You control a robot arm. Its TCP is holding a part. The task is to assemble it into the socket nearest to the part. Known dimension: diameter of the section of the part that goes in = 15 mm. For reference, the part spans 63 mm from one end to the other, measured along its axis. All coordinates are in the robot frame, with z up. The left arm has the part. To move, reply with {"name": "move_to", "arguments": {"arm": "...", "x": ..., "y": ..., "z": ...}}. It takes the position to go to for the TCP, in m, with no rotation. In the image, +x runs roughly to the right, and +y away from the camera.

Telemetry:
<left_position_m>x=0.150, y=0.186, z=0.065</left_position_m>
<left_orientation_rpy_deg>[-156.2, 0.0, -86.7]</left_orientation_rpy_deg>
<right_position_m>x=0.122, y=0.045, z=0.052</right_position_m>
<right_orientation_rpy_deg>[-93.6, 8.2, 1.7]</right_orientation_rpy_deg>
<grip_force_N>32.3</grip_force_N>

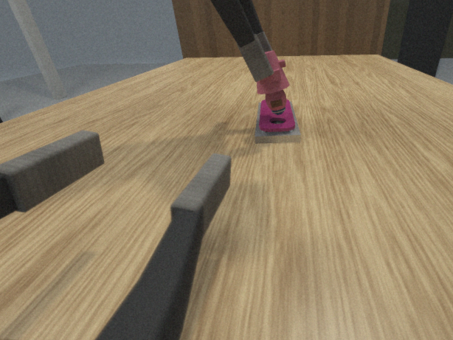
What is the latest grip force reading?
32.3 N
